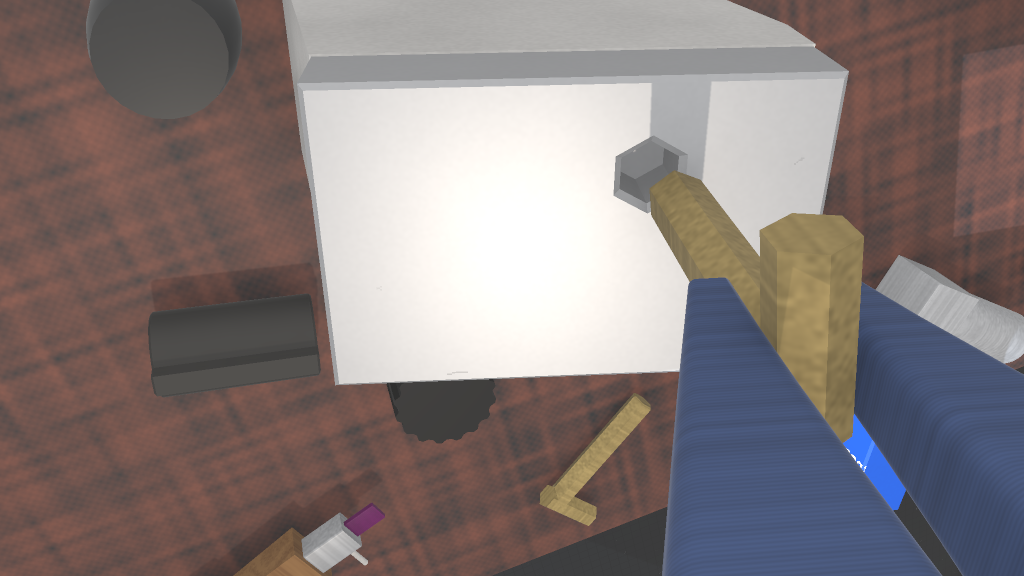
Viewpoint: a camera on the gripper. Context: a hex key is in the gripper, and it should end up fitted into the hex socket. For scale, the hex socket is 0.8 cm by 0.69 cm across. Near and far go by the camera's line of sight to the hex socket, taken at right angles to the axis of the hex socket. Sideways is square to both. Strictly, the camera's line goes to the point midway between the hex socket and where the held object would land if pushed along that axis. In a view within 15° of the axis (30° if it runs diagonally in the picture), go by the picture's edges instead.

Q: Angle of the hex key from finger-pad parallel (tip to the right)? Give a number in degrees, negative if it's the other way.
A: 0
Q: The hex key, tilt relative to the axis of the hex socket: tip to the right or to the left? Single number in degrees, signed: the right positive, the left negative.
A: -2
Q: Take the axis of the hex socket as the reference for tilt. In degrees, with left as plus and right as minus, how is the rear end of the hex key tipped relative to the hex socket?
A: -2°
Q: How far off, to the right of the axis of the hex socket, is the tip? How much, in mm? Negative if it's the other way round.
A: 1.3
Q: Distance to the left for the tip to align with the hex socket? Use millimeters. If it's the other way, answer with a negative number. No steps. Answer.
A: 1.3
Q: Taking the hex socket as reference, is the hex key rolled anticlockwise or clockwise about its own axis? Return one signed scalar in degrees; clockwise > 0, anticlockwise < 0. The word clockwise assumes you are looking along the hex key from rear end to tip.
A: -8
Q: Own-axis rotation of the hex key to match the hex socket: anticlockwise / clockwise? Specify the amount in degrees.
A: clockwise, 8°
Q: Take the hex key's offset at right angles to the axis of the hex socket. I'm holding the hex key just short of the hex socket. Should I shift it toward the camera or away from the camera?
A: I should shift it toward the camera.
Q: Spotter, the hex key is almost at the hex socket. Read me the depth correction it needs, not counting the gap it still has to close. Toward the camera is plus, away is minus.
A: +3.9 mm
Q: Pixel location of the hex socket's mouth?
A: (650, 175)
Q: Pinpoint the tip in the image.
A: (674, 196)
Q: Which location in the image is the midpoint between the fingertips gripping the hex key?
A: (761, 304)
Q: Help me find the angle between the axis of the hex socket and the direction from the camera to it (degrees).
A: 25°
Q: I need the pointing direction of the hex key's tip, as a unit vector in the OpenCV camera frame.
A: [-0.09, -0.48, 0.87]
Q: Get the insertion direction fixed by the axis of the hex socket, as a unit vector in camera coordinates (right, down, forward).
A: [-0.06, -0.49, 0.87]
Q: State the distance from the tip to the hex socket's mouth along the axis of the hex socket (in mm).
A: 0.3 mm
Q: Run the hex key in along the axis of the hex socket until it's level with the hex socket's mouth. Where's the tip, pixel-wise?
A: (674, 195)
